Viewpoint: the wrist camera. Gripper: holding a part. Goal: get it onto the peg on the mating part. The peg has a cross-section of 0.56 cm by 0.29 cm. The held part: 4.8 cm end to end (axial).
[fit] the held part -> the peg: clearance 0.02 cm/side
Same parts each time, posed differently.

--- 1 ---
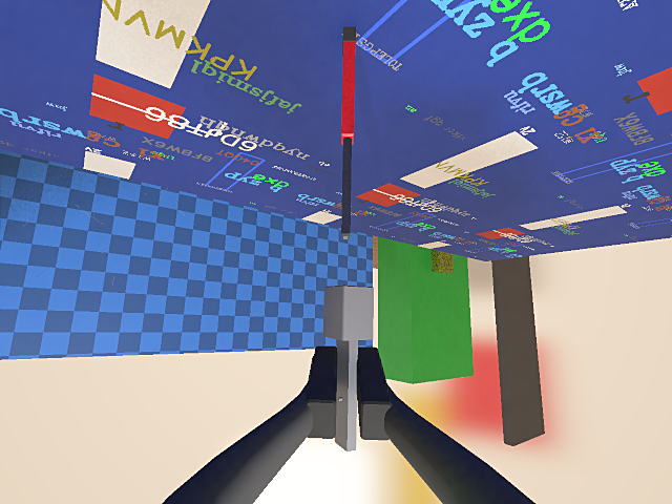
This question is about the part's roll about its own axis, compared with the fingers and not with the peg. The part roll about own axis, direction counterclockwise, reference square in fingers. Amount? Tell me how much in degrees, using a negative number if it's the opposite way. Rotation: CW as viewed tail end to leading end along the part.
-28
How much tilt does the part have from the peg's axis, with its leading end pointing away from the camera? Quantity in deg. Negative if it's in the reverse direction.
-3
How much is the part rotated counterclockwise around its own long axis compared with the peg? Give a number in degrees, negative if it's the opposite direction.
-28

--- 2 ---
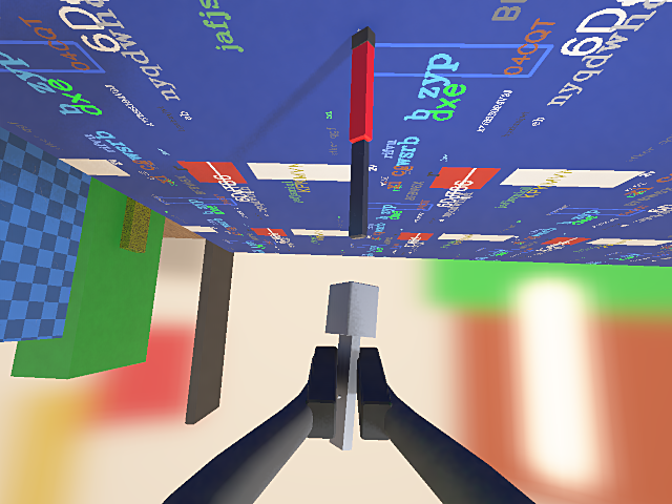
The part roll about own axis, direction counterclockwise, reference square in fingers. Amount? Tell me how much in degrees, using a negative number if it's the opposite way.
-31
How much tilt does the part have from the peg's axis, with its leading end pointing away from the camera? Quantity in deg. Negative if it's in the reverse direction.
4
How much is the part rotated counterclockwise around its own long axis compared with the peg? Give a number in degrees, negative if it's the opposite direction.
20

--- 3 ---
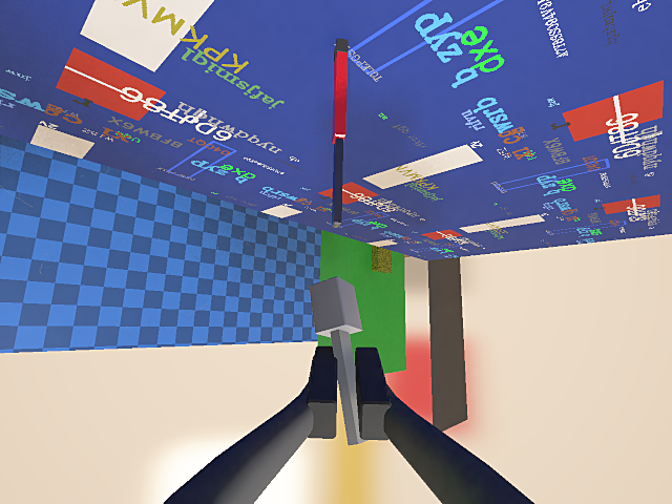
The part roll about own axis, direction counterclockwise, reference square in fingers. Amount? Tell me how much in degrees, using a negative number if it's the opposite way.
26
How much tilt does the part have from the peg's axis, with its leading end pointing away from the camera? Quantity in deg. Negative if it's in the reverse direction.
14
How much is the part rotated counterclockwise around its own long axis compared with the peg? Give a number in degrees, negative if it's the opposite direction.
35

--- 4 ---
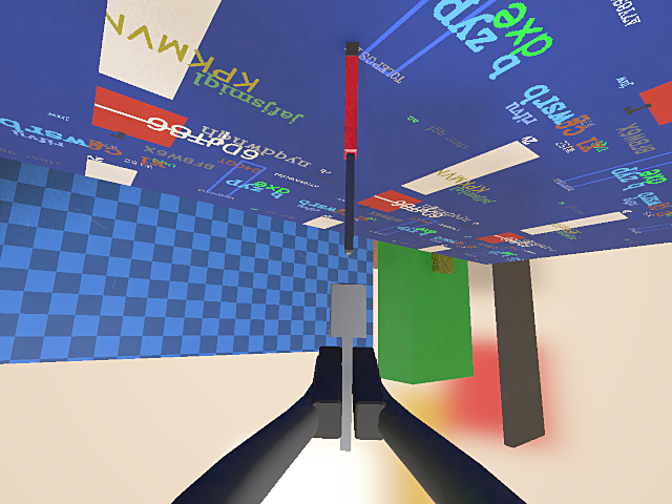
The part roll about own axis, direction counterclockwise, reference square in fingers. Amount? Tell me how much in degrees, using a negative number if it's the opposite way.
0
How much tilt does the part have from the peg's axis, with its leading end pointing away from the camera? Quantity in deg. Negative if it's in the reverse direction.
0
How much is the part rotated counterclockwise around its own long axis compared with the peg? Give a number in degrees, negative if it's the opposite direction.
0

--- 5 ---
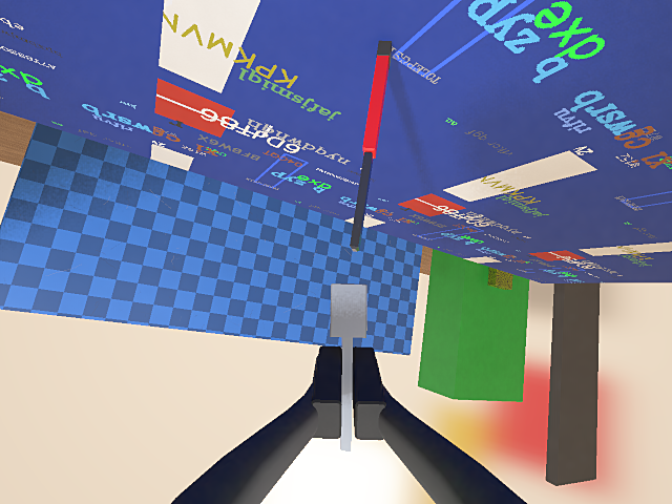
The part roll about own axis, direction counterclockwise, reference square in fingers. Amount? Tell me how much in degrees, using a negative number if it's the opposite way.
-1
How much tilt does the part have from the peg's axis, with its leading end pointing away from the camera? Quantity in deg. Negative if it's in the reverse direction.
1
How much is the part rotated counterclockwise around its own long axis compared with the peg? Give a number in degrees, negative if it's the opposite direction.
-9

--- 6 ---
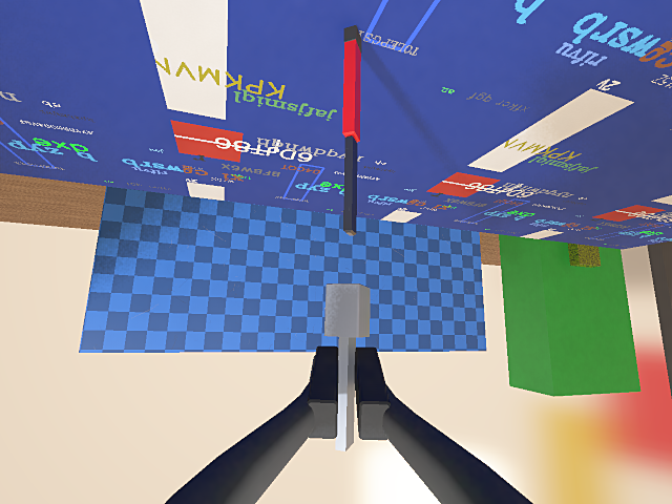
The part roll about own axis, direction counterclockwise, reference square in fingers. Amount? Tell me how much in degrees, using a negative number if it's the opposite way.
20
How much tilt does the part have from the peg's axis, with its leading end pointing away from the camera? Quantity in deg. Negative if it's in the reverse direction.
0
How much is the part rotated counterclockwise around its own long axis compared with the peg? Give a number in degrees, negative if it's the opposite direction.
0
